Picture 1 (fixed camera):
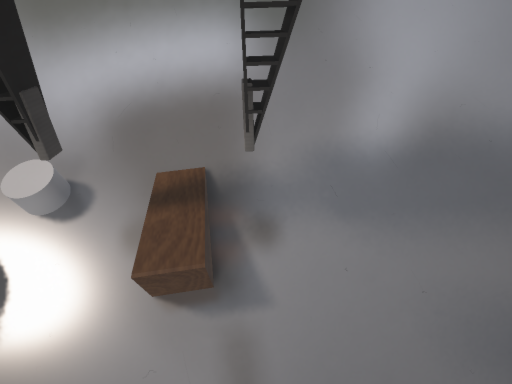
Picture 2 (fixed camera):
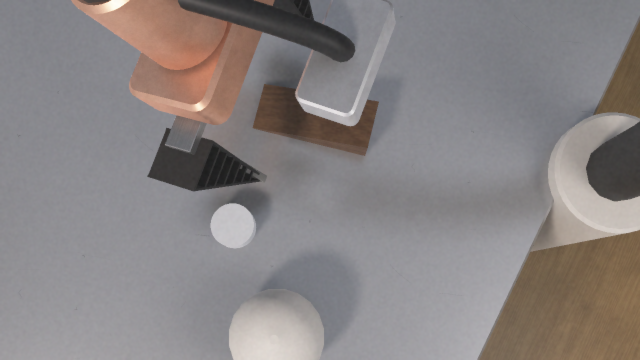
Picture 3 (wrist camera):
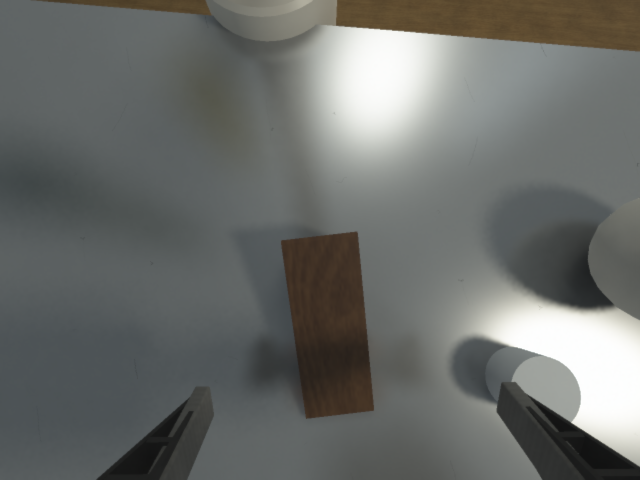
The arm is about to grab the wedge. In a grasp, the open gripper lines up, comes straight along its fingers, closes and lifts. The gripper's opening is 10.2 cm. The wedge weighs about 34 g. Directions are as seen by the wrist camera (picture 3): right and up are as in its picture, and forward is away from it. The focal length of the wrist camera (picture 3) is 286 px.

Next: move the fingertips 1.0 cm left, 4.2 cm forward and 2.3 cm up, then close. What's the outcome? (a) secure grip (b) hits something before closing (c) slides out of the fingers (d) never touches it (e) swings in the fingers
a
